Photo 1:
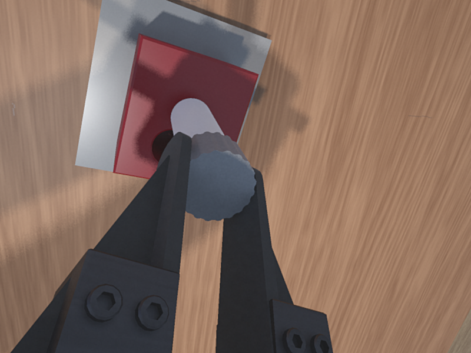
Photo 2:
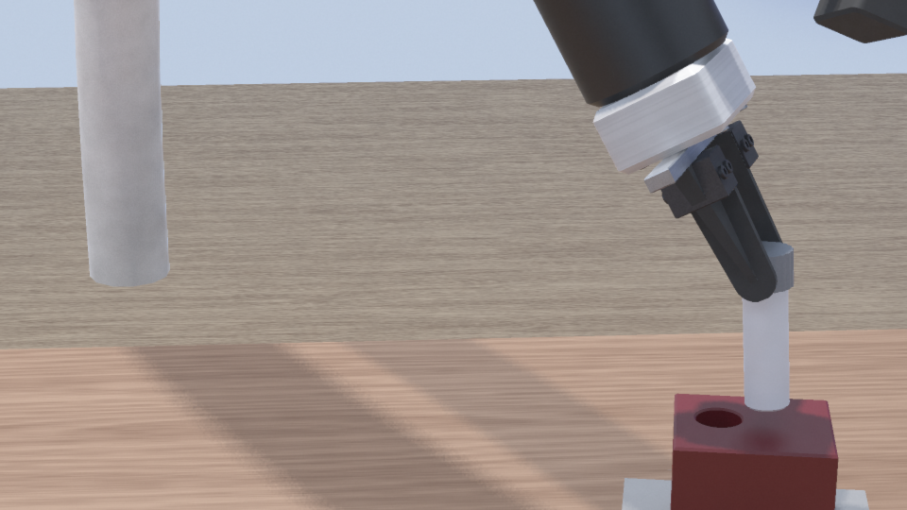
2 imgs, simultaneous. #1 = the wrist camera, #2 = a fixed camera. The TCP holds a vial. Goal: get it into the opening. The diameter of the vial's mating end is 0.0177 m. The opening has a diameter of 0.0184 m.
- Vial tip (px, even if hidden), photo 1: (191, 117)
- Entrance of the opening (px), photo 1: (171, 149)
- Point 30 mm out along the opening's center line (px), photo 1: (179, 173)
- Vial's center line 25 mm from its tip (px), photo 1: (198, 137)
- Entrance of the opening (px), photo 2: (718, 417)
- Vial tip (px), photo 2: (767, 404)
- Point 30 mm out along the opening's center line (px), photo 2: (722, 348)
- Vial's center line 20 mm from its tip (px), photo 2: (766, 357)
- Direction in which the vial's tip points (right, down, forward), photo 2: [0.07, 0.96, 0.28]
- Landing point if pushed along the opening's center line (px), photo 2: (765, 423)
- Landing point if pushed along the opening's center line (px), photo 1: (188, 113)

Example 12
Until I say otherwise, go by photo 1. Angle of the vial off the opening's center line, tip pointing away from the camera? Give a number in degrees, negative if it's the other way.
-2

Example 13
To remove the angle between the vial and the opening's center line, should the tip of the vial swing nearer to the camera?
No

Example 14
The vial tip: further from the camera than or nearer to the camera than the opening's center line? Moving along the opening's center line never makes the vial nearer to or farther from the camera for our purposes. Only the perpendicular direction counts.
Nearer

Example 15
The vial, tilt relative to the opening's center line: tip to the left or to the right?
Right

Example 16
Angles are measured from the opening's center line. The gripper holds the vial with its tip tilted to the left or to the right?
The tip is tilted to the right.

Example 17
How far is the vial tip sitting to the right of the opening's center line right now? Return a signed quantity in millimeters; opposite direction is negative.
14.1

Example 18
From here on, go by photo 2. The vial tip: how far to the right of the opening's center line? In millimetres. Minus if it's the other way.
18.8

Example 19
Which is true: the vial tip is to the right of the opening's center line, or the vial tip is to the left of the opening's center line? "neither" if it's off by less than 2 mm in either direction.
Right
